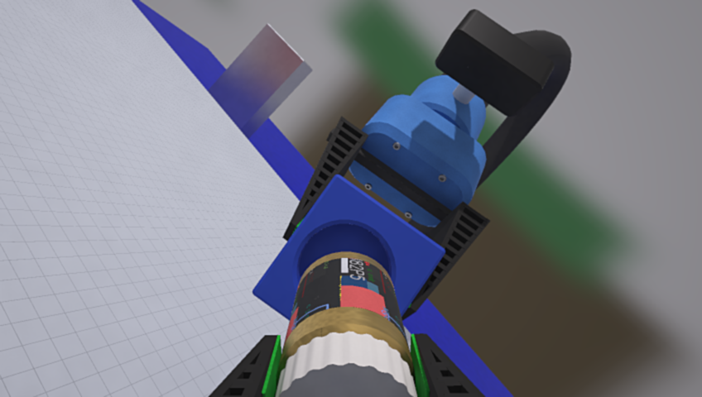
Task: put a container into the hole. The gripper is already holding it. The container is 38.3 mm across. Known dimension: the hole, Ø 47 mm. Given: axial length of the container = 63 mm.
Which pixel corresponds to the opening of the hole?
(344, 271)

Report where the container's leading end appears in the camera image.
(345, 294)

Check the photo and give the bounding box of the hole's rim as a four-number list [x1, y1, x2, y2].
[296, 223, 392, 320]

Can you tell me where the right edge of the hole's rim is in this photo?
(392, 271)

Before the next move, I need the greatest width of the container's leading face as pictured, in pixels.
86 px

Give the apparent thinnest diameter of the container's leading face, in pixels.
77 px

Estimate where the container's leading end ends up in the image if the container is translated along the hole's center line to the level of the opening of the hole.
(345, 281)

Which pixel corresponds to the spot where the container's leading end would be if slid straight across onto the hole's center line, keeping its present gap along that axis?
(344, 282)

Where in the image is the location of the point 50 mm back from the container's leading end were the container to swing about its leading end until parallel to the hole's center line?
(347, 327)

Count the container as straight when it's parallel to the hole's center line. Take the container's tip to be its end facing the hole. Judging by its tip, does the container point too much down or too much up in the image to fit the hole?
up

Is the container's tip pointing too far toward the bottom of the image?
No

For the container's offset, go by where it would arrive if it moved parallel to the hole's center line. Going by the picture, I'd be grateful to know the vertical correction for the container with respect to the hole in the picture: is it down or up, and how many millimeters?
Up, 5 mm

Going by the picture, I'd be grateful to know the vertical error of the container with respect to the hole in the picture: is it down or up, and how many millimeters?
Down, 5 mm

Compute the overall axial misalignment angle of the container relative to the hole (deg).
19.2°
